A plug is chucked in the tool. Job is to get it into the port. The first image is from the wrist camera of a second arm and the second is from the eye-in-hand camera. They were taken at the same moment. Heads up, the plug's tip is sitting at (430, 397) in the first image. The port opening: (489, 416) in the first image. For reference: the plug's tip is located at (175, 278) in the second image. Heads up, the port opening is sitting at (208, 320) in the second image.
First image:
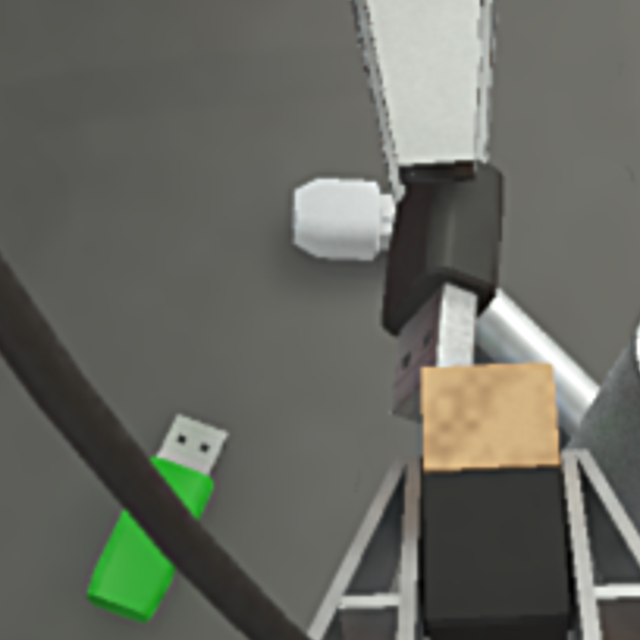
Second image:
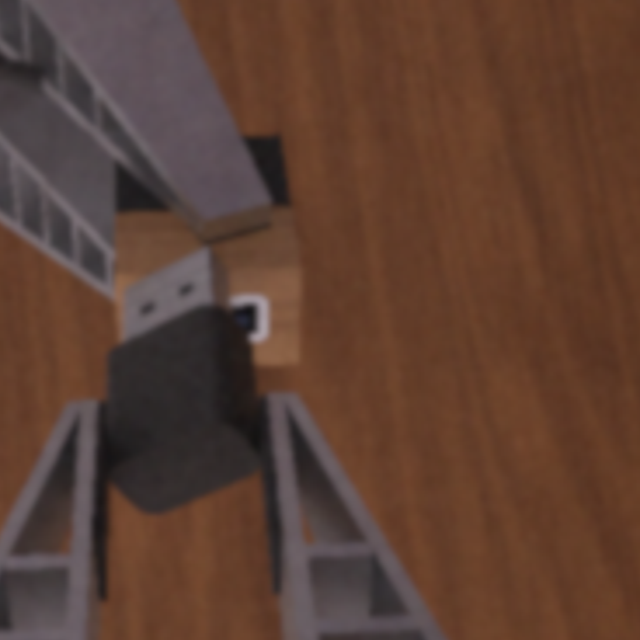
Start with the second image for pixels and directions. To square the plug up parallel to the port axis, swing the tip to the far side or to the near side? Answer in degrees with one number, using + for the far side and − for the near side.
5

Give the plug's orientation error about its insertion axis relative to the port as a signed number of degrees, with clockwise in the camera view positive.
-31°

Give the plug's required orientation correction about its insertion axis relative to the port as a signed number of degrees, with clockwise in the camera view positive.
31°

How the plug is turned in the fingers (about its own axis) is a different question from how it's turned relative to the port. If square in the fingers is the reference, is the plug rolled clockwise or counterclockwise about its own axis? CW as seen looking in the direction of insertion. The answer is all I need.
counterclockwise

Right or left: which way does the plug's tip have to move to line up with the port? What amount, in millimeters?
3.7 mm right

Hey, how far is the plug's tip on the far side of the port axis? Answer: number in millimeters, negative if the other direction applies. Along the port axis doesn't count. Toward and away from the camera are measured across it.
-6.8

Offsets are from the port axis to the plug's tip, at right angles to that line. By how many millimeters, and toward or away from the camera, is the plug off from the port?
6.8 mm toward the camera.

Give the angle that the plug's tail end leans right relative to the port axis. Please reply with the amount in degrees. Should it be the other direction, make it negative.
0
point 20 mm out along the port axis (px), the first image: (484, 278)
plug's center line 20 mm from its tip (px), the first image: (442, 259)
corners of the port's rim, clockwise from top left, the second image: (156, 306), (259, 302), (259, 334), (158, 338)
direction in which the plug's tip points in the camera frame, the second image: [-0.04, -0.71, 0.70]
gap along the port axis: 0.5 mm
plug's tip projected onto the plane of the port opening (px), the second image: (175, 276)
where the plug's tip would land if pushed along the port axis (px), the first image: (430, 401)

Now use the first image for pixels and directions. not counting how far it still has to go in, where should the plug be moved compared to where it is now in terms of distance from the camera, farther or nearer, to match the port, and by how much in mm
farther, 3.7 mm

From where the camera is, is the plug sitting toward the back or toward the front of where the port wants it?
front
